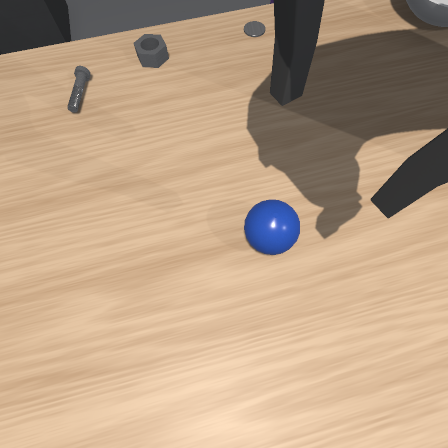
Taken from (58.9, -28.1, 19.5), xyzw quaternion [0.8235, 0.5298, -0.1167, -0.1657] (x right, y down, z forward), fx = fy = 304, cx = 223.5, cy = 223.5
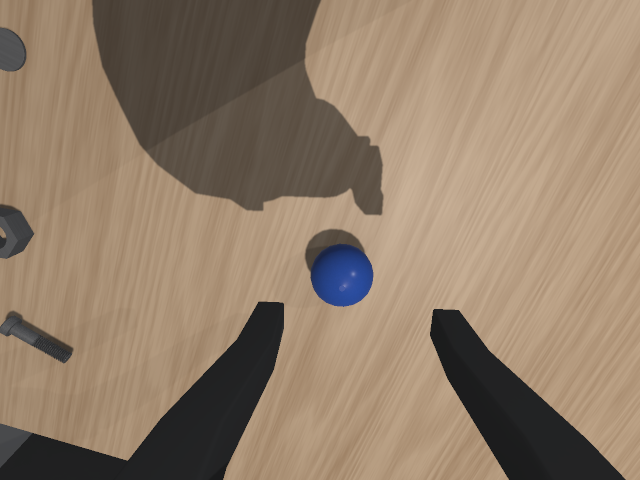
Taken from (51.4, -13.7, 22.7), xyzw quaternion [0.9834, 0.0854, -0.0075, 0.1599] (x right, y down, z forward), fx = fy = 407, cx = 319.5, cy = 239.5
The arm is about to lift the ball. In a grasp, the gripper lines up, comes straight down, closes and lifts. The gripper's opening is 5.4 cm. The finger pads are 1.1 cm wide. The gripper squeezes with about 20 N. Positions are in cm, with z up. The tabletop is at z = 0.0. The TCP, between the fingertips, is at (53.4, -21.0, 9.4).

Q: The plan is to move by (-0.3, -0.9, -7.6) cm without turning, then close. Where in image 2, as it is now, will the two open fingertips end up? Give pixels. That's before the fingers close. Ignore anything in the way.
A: (293, 262) and (391, 266)

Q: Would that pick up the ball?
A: Yes.
